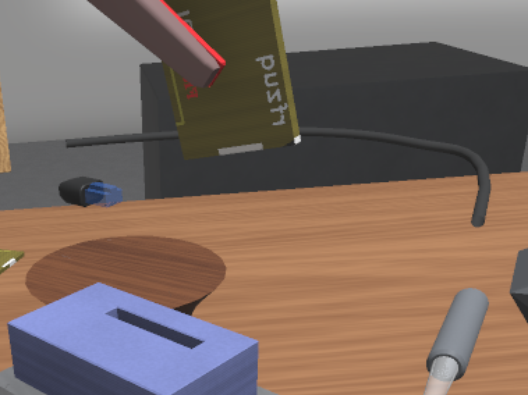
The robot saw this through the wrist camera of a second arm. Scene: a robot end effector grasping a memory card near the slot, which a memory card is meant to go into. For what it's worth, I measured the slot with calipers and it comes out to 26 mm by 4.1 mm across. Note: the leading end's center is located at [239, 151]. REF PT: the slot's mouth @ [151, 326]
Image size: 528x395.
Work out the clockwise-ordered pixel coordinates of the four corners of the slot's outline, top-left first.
[103, 312], [116, 306], [204, 340], [191, 348]
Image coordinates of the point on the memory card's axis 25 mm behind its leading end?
[210, 9]
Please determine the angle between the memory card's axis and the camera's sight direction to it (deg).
81°
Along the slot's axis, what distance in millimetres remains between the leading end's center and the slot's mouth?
39 mm
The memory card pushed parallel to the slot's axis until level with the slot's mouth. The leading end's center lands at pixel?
[236, 336]
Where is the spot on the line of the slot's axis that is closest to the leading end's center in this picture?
[144, 148]
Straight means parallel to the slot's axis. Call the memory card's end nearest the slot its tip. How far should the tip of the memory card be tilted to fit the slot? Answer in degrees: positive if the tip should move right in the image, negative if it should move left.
-12°
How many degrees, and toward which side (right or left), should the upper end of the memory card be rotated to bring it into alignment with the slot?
12° to the right
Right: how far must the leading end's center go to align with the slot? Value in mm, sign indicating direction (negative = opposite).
-18
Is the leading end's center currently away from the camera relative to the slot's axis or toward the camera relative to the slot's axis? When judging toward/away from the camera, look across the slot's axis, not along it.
toward
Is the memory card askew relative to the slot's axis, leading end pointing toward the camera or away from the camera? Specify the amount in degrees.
toward, 6°
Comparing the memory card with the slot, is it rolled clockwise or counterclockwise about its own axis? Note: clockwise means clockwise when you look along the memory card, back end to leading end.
counterclockwise
